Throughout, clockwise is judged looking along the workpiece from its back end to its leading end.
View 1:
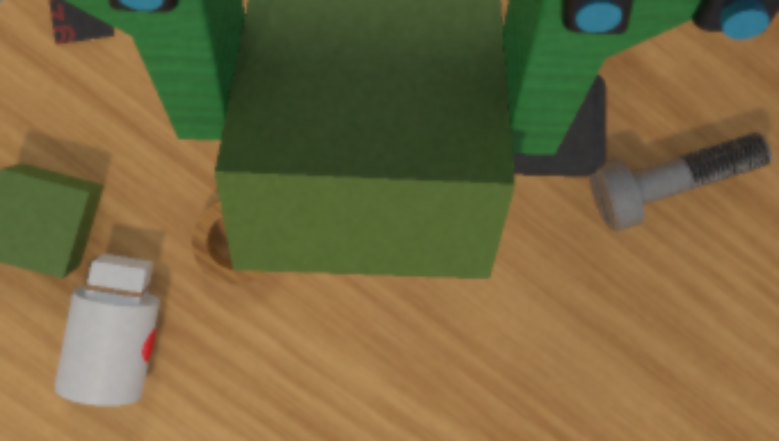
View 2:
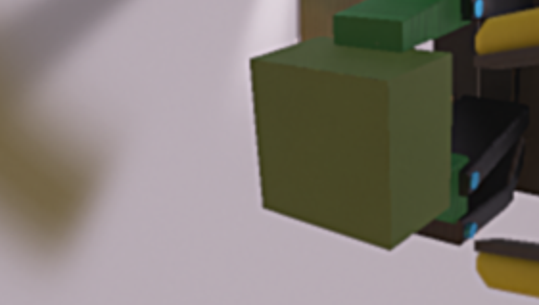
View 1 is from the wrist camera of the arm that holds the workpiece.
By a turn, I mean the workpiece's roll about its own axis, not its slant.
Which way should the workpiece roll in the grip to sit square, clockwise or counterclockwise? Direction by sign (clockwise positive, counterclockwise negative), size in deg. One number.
0.0
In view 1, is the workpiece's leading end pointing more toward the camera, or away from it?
Away
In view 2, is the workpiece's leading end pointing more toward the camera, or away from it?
Toward
